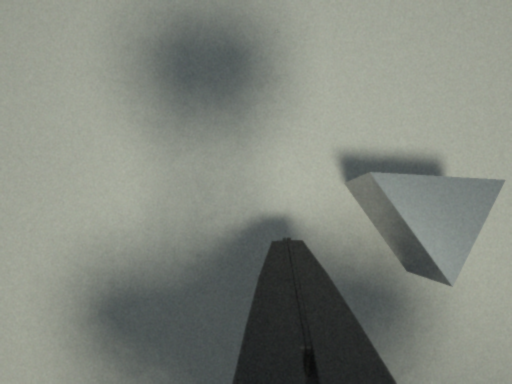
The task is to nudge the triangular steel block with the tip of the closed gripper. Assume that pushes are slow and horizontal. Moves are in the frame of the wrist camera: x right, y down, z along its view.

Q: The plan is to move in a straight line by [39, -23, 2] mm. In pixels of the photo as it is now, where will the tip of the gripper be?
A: [392, 189]

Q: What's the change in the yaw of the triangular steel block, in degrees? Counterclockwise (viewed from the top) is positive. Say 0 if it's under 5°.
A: -23

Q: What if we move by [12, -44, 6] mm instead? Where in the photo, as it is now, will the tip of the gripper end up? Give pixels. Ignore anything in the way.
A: [316, 135]

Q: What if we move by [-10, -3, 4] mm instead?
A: [256, 244]
